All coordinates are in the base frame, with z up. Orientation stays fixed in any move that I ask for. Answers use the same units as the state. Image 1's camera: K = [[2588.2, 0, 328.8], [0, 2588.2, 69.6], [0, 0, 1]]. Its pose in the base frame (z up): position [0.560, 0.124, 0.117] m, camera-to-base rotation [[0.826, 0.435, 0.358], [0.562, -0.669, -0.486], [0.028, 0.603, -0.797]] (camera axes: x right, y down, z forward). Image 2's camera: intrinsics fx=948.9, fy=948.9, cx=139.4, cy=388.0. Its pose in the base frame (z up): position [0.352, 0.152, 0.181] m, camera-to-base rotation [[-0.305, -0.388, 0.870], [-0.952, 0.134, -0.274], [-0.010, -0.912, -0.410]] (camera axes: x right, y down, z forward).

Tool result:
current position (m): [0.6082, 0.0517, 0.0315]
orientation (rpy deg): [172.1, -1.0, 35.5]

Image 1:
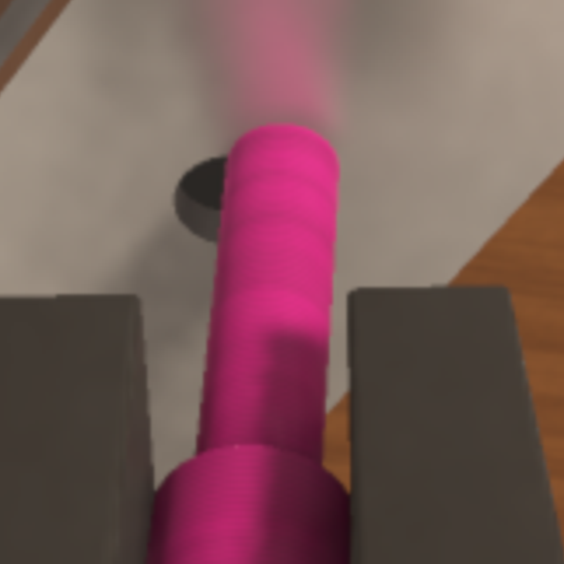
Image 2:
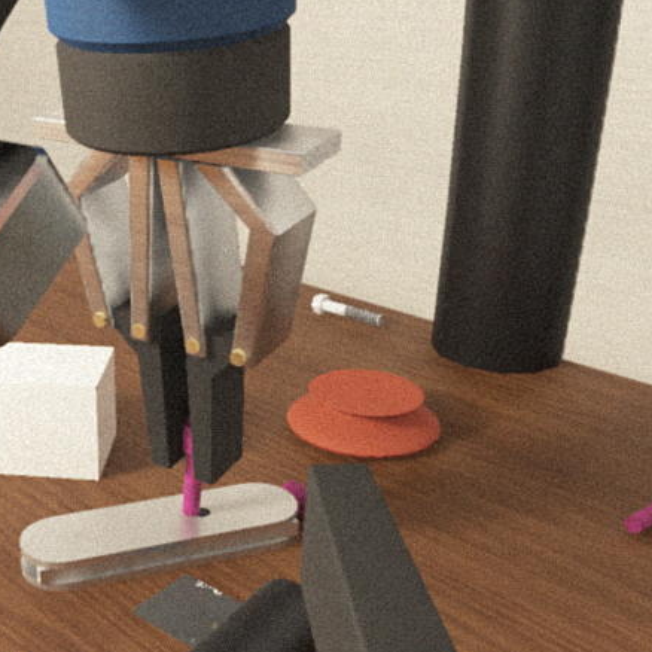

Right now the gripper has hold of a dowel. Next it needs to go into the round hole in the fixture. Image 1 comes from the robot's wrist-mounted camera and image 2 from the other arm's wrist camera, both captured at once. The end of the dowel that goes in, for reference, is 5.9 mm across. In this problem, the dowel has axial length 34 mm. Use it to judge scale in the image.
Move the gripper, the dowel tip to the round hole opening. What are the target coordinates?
[0.6074, 0.0481, 0.0311]

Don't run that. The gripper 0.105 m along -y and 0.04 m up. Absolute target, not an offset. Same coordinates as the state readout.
[0.6082, -0.0533, 0.0715]
